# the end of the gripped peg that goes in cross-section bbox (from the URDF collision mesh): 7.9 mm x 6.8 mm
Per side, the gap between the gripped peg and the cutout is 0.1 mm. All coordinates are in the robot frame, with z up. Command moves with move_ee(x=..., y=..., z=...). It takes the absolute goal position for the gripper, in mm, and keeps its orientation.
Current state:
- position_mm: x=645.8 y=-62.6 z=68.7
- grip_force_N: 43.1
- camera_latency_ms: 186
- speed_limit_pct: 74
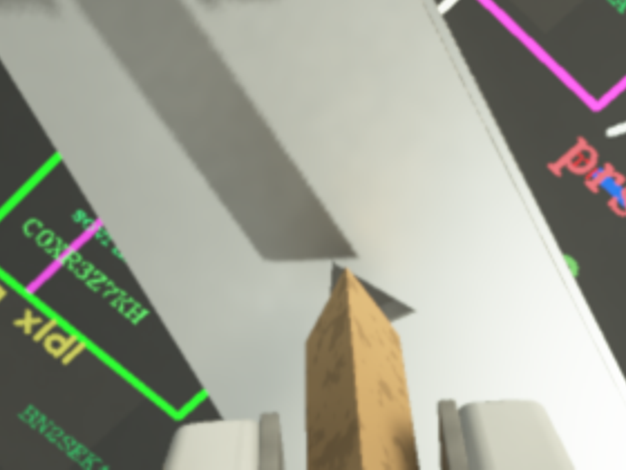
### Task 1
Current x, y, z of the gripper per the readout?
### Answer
x=645.8 y=-62.6 z=68.7
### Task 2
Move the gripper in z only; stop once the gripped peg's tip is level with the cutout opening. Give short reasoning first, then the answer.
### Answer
Now at x=645.8 y=-62.6 z=68.7
Move by x=0.0 y=0.0 z=-3.2
x: 645.8 + 0.0 = 645.8
y: -62.6 + 0.0 = -62.6
z: 68.7 - 3.2 = 65.5
Final answer: move_ee(x=645.8, y=-62.6, z=65.5)
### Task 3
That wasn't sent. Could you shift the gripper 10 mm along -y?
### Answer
move_ee(x=645.8, y=-72.6, z=68.7)
